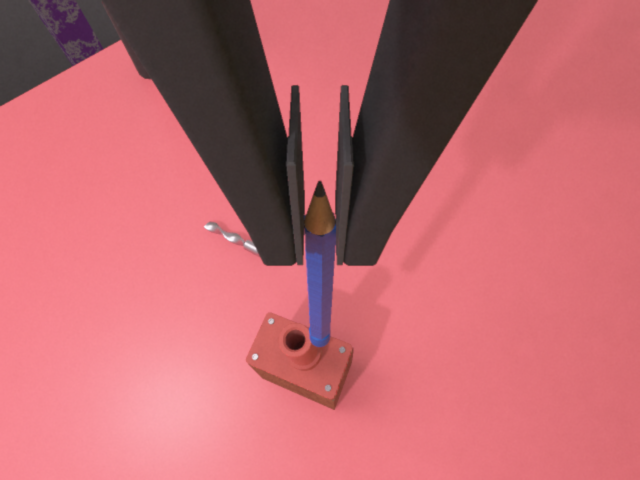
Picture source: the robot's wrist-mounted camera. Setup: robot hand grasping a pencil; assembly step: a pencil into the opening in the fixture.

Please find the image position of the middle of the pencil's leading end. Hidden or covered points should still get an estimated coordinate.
(319, 337)
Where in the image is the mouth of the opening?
(295, 339)
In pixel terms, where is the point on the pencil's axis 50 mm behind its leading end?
(319, 296)
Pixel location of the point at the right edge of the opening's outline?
(305, 339)
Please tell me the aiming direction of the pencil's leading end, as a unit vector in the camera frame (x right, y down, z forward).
[0.00, 0.53, 0.85]
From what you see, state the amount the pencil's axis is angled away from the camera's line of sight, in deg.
18.1 degrees
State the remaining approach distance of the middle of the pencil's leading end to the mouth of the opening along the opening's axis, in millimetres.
Can't tell exactly from nearly end-on: roughly 0 to 21 mm. A side view would settle it.
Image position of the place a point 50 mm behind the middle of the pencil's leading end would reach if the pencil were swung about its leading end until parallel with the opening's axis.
(310, 313)
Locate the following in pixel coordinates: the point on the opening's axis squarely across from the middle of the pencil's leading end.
(291, 335)
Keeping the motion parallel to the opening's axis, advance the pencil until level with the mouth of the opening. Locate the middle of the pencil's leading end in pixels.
(321, 341)
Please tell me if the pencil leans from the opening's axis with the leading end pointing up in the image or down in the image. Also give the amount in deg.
Down, 7.8 degrees
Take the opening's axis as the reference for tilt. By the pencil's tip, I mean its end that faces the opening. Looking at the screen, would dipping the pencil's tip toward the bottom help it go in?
No
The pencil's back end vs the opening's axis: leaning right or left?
Right
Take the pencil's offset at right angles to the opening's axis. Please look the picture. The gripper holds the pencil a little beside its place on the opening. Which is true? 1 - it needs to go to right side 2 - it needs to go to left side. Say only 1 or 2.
2
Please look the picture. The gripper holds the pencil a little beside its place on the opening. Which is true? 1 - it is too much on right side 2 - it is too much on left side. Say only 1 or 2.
1
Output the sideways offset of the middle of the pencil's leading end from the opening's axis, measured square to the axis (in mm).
14 mm
